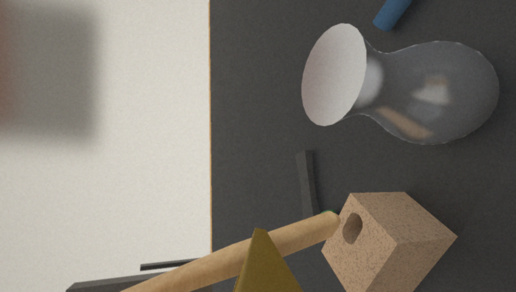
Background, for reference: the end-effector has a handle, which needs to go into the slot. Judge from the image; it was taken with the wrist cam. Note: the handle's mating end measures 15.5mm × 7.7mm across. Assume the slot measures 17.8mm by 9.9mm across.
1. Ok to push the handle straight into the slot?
Not yet. Tilt the handle's rear end 13° toward the top of the picture, pivoting on its leading end. Turn it 4° counterclockwise, as seen from its rear end. Move the handle 4 mm toward the bottom of the picture and 2 mm to the far side. Then push it straight in.
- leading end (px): (335, 222)
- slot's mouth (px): (352, 228)
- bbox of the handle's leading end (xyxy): [330, 214, 340, 230]
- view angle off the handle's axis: 53°
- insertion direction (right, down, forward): [0.93, 0.05, 0.37]
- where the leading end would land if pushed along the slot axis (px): (353, 220)
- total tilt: 13°
